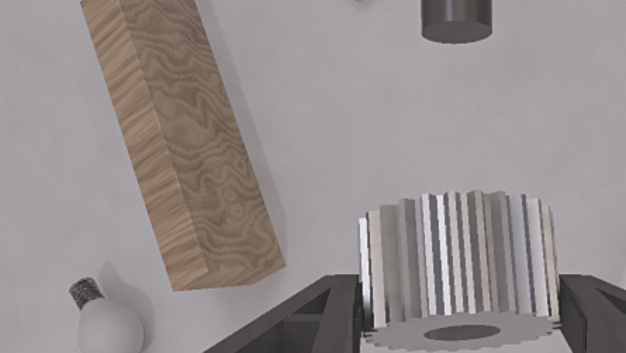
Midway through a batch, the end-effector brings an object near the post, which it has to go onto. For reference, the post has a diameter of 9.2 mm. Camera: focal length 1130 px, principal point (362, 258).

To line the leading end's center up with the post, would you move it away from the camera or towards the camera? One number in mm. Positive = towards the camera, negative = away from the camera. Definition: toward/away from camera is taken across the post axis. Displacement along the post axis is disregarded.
6.6
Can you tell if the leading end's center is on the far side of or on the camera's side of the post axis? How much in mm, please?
Far side, 6.6 mm
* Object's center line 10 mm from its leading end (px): (459, 295)
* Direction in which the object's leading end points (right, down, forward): [-0.05, -0.96, 0.26]
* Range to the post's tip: 14.8 cm
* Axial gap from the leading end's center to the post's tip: 23.4 mm
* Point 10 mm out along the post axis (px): (457, 108)
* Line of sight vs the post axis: 71 degrees
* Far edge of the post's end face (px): (456, 43)
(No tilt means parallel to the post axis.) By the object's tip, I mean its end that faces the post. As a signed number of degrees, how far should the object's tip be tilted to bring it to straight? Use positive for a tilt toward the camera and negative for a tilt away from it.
+8°
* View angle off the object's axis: 73 degrees
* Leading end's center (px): (454, 221)
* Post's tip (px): (456, 32)
